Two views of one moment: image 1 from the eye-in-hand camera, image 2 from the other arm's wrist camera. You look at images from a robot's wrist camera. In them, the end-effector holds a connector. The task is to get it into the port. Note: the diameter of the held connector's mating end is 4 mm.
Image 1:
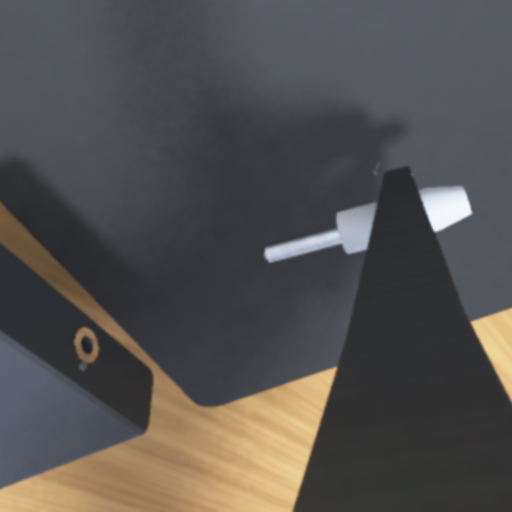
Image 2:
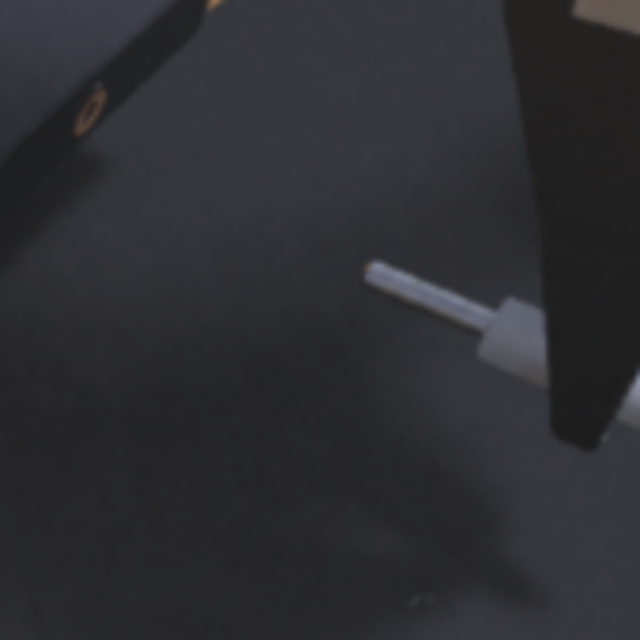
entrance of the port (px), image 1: (87, 345)
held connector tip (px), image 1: (266, 253)
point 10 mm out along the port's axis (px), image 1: (127, 328)
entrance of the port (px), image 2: (89, 112)
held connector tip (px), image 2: (366, 272)
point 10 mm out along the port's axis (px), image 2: (149, 144)
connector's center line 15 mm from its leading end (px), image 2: (472, 318)
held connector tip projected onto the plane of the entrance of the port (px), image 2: (90, 124)
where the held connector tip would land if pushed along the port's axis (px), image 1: (85, 325)

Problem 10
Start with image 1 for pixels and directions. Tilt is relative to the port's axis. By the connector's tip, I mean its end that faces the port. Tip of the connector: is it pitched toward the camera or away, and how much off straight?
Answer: Away, 5°

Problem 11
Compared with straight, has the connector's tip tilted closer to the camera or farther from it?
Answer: Farther from the camera.

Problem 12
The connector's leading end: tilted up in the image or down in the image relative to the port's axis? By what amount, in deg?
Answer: 6 degrees up

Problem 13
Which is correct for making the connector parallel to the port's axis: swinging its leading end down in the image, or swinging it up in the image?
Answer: down

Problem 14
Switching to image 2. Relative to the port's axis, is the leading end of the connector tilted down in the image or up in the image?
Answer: down
